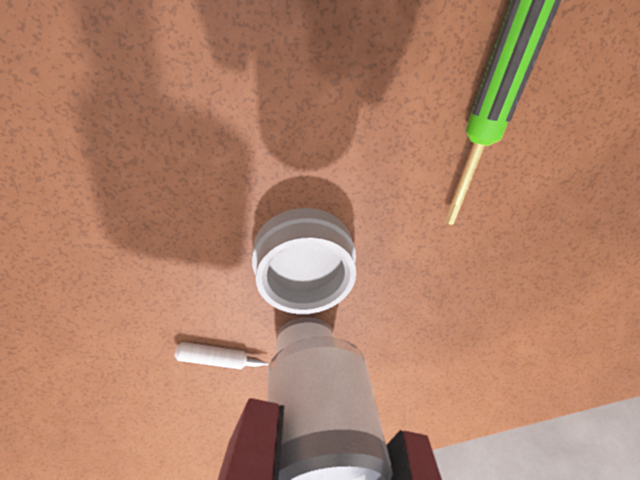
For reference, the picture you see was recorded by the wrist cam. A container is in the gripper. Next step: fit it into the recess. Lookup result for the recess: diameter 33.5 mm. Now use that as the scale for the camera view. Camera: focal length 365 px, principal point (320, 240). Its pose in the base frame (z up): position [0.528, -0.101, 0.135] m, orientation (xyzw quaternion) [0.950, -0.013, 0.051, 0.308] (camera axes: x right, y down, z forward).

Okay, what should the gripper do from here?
It's lined up and straight, so slide it straight in.
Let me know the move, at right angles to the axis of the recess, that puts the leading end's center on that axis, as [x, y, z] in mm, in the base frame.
[-0.1, 0.1, 0.0]
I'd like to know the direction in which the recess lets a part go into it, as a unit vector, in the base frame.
[0.00, 0.00, -1.00]
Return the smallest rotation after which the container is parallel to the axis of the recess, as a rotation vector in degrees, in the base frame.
[0, 0, 0]
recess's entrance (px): (306, 278)
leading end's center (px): (316, 364)
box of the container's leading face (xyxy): [274, 336, 358, 388]
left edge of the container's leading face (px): (274, 369)
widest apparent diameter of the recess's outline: 79 px
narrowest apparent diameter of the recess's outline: 59 px
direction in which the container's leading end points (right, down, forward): [-0.11, -0.58, 0.81]
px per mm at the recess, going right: 2.4
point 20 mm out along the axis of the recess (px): (310, 314)
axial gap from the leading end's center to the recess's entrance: 42.1 mm
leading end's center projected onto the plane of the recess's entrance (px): (306, 278)
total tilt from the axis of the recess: 0.1°
